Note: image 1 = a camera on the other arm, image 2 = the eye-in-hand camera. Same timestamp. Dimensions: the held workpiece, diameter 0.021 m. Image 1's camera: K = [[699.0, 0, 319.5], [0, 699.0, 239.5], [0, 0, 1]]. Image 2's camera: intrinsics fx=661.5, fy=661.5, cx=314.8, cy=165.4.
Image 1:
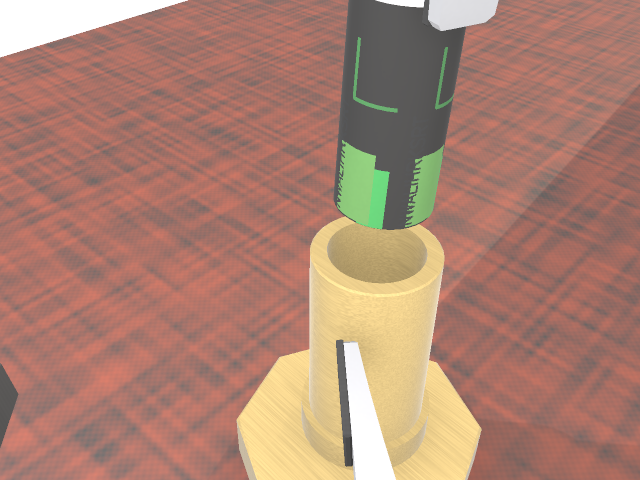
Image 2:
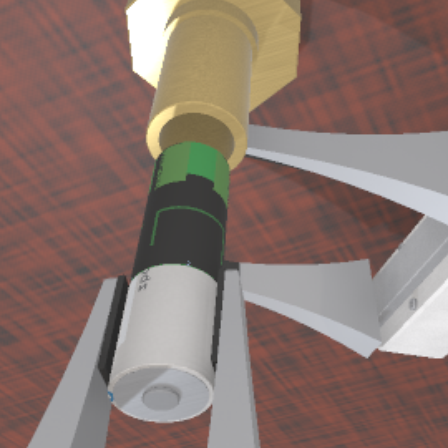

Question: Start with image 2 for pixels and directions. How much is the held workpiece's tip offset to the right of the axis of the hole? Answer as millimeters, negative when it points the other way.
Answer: 0
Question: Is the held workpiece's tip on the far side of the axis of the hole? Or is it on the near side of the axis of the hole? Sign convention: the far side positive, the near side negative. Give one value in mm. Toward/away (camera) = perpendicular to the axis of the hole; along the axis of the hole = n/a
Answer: -1
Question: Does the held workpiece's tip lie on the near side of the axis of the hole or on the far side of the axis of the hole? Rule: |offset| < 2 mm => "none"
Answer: none
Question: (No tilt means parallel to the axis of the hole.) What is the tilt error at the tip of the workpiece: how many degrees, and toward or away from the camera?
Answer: 2.2° away from the camera
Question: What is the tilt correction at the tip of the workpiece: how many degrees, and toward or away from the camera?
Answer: 2.2° toward the camera
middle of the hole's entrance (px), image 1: (377, 250)
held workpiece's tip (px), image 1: (383, 201)
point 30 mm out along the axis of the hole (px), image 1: (386, 129)
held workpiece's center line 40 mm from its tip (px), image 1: (407, 12)
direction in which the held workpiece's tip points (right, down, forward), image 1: [-0.05, 0.80, 0.60]
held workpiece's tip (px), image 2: (192, 170)
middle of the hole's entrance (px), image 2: (196, 142)
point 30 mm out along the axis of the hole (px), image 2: (186, 215)
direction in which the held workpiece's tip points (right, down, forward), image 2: [-0.05, -0.63, 0.77]
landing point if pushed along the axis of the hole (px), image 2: (196, 141)
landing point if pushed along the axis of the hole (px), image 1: (379, 249)
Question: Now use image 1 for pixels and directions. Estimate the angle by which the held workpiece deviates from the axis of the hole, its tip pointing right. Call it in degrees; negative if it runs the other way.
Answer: -2.2
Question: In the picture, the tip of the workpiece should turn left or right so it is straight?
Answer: right
